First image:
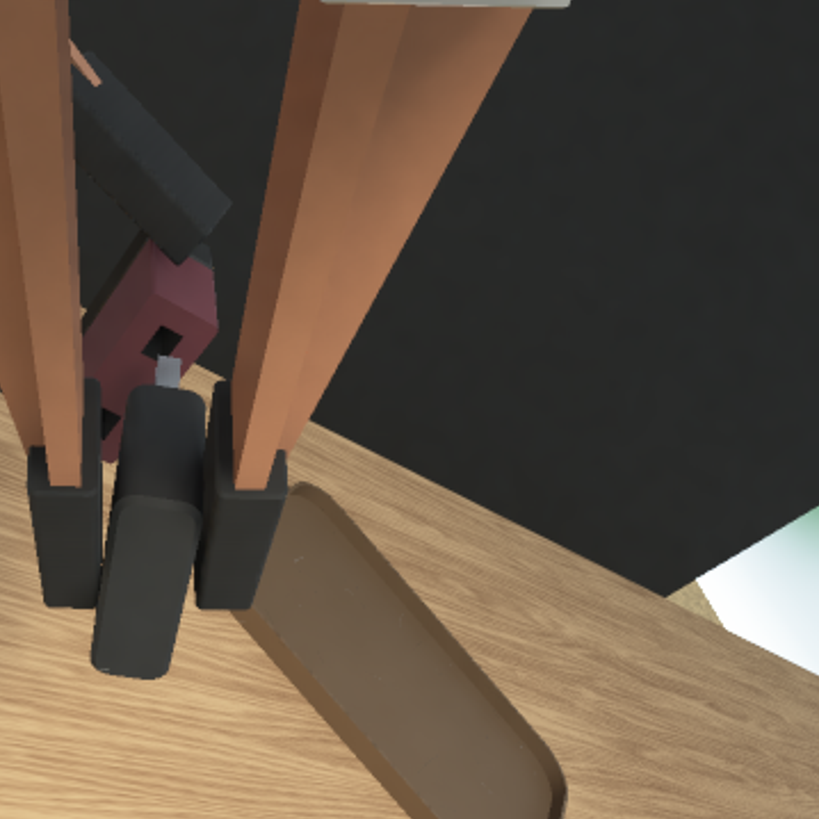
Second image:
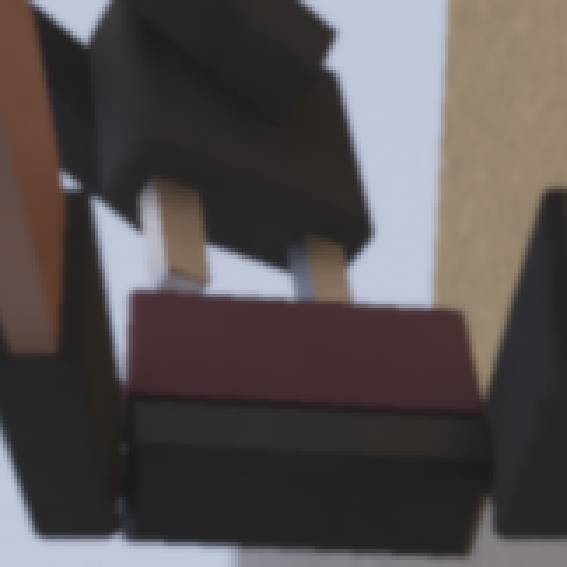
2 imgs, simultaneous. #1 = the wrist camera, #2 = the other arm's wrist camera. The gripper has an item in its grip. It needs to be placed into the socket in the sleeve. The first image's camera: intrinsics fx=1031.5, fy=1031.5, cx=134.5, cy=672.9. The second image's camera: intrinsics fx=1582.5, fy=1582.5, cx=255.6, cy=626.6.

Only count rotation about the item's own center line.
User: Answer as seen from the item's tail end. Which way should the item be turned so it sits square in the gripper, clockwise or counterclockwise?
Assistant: counterclockwise

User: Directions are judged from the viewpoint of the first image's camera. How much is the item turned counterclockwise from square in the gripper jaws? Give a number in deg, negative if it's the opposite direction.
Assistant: -7

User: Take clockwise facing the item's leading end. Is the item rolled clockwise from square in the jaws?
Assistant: no

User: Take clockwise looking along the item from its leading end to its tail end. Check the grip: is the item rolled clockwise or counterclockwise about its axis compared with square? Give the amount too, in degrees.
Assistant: counterclockwise, 7°
